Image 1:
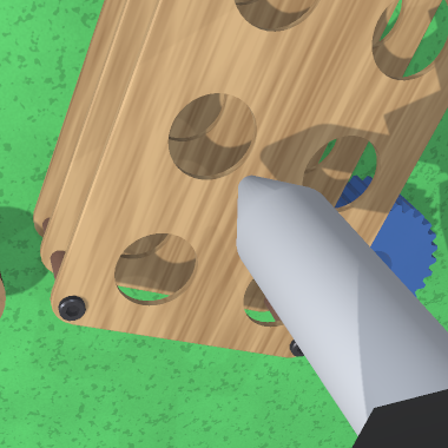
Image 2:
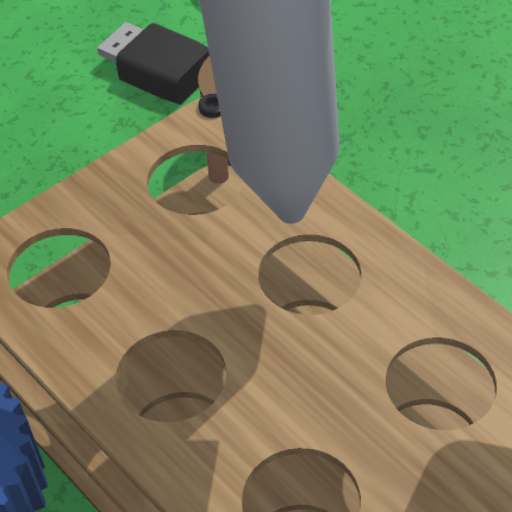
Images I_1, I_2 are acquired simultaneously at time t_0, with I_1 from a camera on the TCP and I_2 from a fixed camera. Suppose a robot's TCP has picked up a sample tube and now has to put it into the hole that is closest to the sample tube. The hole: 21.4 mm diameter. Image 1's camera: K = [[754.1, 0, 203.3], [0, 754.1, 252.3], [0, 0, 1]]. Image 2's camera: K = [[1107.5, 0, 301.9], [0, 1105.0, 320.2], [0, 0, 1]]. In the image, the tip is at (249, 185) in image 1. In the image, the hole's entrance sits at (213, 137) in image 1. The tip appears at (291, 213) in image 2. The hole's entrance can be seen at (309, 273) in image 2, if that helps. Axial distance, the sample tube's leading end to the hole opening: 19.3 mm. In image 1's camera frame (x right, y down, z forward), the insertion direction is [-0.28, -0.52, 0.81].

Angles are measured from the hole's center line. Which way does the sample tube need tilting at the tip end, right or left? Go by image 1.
Right
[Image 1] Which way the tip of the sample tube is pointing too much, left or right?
It points too much to the left.
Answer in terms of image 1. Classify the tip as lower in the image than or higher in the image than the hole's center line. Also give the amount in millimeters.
3.0 mm lower
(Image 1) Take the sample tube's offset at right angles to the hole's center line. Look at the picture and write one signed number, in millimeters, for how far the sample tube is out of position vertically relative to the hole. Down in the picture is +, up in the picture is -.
+3.0 mm
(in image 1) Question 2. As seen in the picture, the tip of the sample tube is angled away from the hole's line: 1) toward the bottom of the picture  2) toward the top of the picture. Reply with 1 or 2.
2
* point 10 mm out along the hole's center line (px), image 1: (226, 155)
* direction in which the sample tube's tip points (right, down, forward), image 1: [-0.34, -0.56, 0.76]
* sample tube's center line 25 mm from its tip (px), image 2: (280, 120)
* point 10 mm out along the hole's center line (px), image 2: (310, 242)
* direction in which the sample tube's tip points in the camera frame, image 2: [0.07, 0.57, 0.82]
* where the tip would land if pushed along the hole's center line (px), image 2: (292, 275)
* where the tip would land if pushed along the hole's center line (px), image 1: (221, 148)
